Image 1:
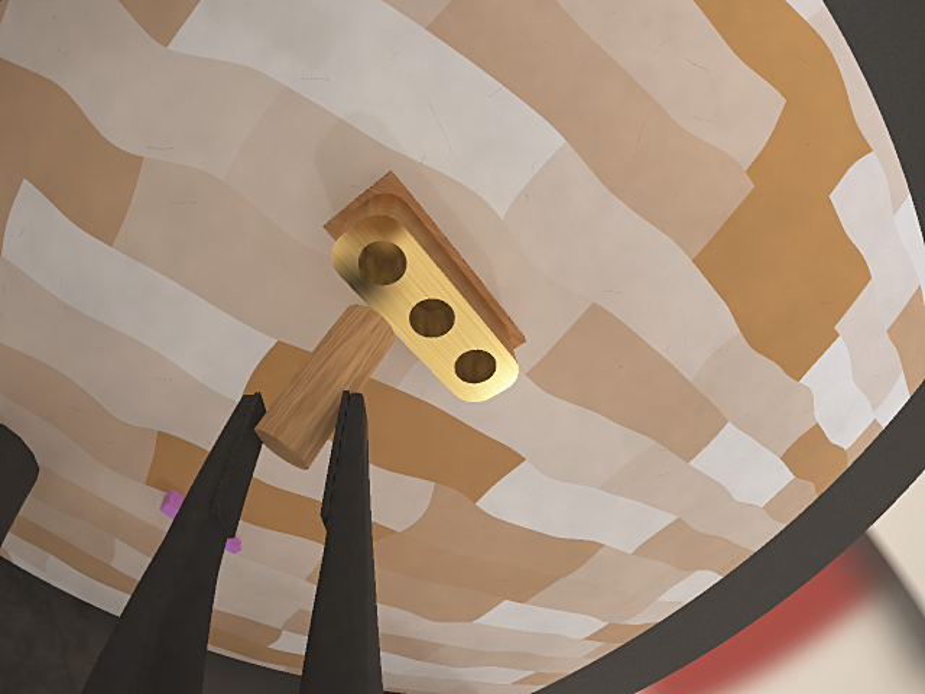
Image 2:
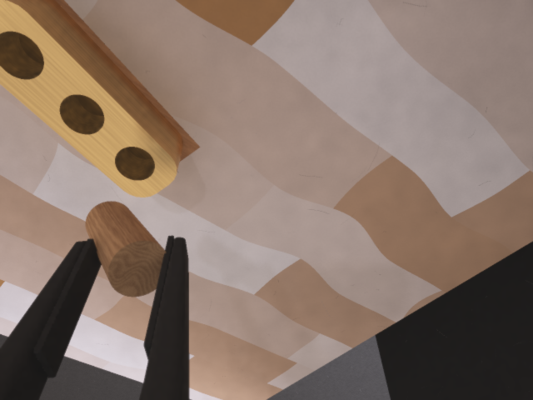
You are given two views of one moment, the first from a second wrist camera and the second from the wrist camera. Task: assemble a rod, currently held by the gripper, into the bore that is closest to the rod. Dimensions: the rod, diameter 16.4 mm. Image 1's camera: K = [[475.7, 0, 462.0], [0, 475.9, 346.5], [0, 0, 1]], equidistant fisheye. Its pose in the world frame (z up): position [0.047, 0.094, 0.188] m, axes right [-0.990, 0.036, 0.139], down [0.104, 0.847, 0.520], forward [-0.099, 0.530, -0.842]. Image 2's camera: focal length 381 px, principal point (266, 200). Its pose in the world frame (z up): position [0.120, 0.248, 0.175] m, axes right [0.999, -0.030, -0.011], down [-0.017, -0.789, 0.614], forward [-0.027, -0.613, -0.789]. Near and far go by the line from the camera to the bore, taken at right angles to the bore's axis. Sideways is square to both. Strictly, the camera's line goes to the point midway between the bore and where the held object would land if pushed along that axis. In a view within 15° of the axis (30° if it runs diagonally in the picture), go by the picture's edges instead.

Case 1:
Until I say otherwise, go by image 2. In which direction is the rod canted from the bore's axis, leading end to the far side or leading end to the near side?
far side

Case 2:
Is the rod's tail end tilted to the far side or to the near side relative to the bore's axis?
near side

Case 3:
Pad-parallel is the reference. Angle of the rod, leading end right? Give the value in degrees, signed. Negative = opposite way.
-28

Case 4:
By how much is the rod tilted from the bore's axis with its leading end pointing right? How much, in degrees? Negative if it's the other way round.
-16

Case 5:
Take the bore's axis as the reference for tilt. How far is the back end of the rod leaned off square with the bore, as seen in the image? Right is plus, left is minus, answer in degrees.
16°

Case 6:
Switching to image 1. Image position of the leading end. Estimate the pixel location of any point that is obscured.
(369, 326)

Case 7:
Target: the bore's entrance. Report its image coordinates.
(382, 263)

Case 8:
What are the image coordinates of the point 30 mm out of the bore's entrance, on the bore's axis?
(374, 304)

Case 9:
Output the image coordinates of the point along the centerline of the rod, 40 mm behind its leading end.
(287, 440)

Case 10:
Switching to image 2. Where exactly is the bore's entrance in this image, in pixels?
(135, 164)

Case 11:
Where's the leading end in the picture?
(109, 222)

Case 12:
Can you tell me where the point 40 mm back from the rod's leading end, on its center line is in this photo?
(137, 265)

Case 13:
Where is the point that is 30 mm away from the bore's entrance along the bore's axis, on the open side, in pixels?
(118, 201)

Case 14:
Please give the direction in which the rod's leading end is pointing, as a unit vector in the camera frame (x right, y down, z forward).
[-0.52, -0.24, 0.82]

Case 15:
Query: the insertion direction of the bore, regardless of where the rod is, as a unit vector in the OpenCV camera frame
[-0.06, -0.57, 0.82]

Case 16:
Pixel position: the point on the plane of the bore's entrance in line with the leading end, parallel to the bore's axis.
(135, 164)

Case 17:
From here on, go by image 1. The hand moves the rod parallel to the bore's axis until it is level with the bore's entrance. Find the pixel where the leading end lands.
(382, 262)
